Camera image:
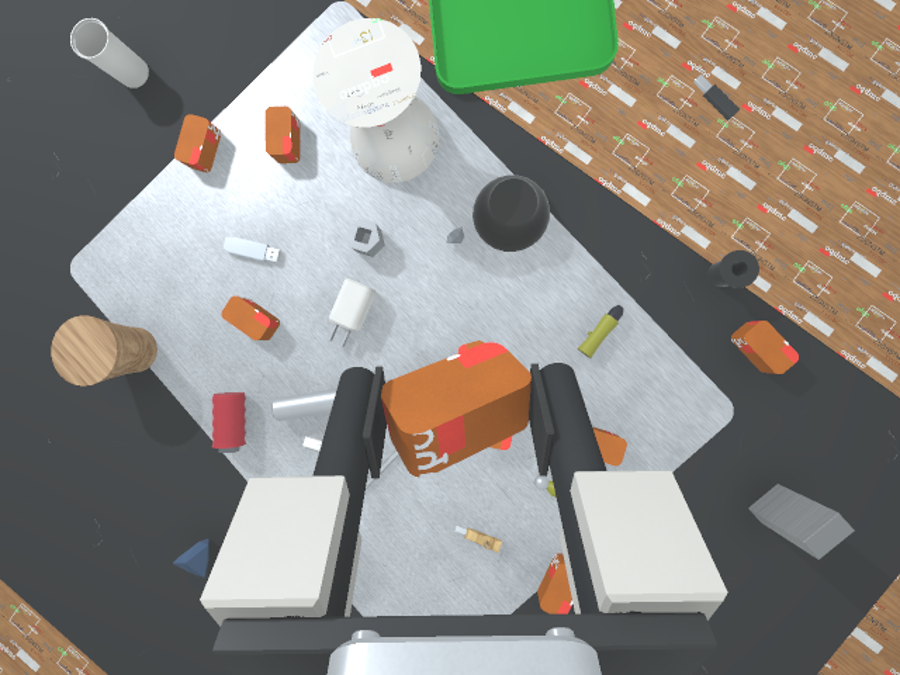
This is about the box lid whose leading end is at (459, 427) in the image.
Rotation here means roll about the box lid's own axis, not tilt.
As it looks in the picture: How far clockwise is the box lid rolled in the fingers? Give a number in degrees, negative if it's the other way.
-28

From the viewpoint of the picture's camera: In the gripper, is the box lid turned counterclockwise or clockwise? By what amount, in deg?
Counterclockwise, 28°

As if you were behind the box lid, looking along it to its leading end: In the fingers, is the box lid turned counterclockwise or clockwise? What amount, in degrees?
Counterclockwise, 28°
